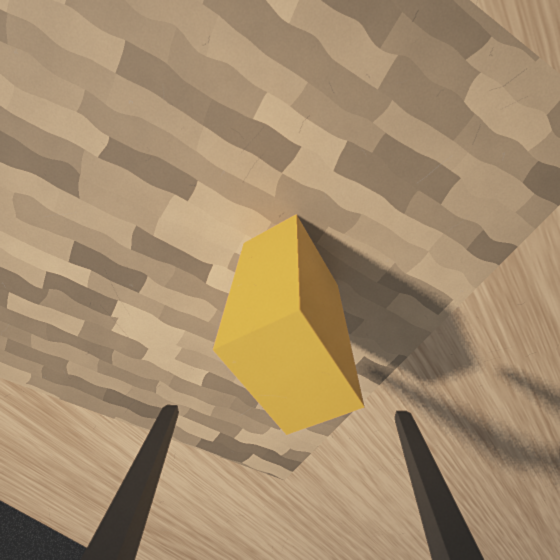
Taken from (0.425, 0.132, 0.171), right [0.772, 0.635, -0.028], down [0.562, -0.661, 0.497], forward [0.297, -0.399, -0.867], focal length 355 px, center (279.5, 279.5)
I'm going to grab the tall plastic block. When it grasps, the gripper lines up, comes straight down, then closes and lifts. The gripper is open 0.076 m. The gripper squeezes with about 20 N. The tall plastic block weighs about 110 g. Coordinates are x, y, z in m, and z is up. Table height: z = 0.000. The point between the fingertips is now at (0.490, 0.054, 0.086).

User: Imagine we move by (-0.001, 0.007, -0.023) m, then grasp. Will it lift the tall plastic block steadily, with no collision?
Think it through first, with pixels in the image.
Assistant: Open fingertips: (201, 350) and (392, 354)
Their height above the table: 0.063 m
Way in: clear.
The fingers overlap it by 0.022 m from their tips.
Width at the pads: 0.040 m
Once gripped, the pads press on it about 20° from head-on.
Weight: about 110 g
Center of mass: (292, 308), 0.008 m horizontally from the middle of where it's gripped
The pads can hold that.
Answer: Yes
